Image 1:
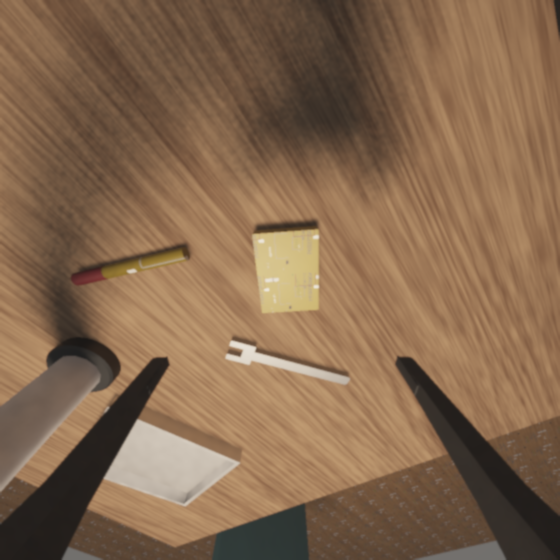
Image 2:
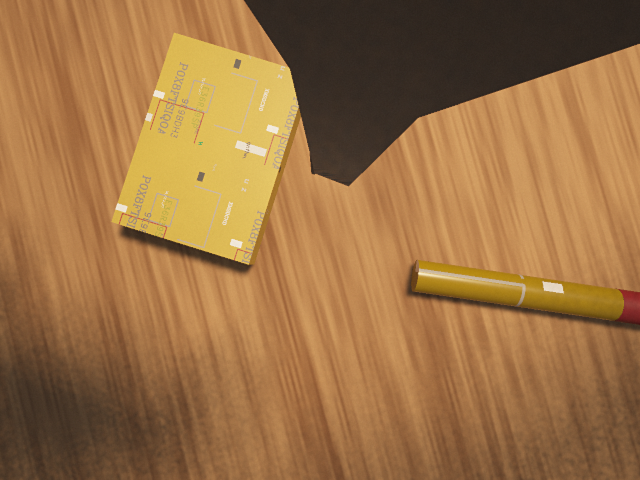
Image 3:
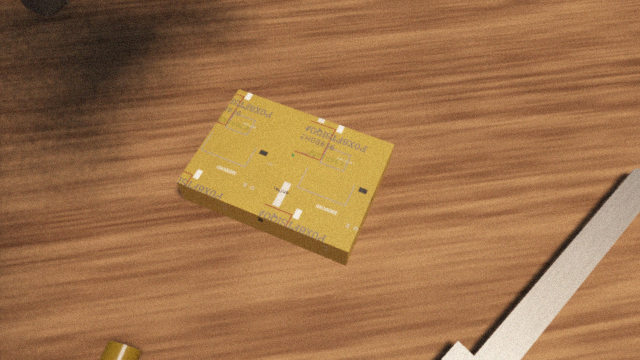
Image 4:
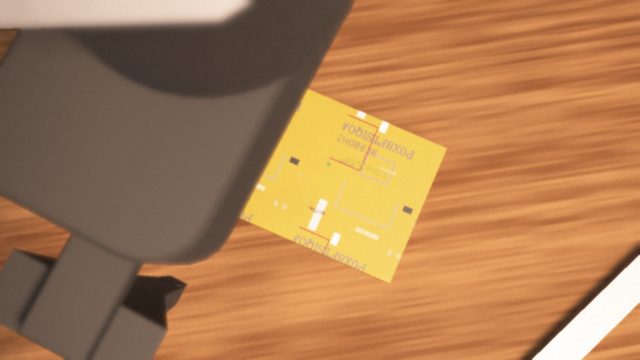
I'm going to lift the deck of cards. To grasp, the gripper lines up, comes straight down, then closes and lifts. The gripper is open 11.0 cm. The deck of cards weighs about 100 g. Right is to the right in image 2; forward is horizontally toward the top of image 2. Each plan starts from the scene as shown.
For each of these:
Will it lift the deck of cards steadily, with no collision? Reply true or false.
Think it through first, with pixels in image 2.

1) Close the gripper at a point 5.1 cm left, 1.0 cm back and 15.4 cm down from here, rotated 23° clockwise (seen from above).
Open fingertips: [37, 130] and [192, 284]
Their height above the table: 1.1 cm
Way in: clear.
The fingers overlap it by 0.9 cm from their tips.
They only catch its edge, so the first finger pushes it aside.
Answer: false

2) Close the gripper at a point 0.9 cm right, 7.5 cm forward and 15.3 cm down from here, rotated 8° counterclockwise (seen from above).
Open fingertips: [128, 14] and [341, 62]
Their height above the table: 1.2 cm
Way in: clear.
Between the pads: nothing. They close 0.4 cm to the side of it.
Answer: false

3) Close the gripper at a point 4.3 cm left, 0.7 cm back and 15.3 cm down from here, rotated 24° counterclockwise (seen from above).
Open fingertips: [18, 205] and [239, 194]
Their height above the table: 1.2 cm
Way in: a finger hits the deck of cards at [237, 186].
Answer: false

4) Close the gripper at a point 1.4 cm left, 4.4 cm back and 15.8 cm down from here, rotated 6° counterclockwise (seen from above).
Open fingertips: [84, 245] and [293, 303]
Their height above the table: 0.6 cm
Way in: clear.
Between the pads: nothing. They close 1.1 cm to the side of it.
Answer: false

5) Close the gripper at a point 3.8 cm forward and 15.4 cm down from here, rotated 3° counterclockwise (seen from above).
Open fingertips: [113, 79] and [320, 145]
Their height above the table: 1.0 cm
Way in: clear.
The fingers overlap it by 0.9 cm from their tips.
Width at the pads: 6.8 cm
Once gripped, the pads press on it head-on.
Weight: about 100 g
Center of mass: [215, 151], 1.9 cm horizontally from the middle of where it's gripped
The pads can hold that.
Answer: true

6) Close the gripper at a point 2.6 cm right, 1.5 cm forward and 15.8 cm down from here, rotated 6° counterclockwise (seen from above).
Open fingertips: [165, 131] and [373, 187]
Their height above the table: 0.7 cm
Way in: a finger hits the deck of cards at [154, 129].
Answer: false

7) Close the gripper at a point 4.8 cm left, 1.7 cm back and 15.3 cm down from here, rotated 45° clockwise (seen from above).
Open fingertips: [75, 120] and [160, 323]
Their height above the table: 1.2 cm
Way in: clear.
The fingers overlap it by 0.7 cm from their tips.
They meet a corner or a slope.
That's too steep for friction to hold.
Answer: false

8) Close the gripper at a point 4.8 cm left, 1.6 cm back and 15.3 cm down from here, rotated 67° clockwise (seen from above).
Open fingertips: [116, 108] and [119, 330]
Their height above the table: 1.2 cm
Way in: clear.
The fingers overlap it by 0.8 cm from their tips.
They only catch its edge, so the first finger pushes it aside.
Answer: false
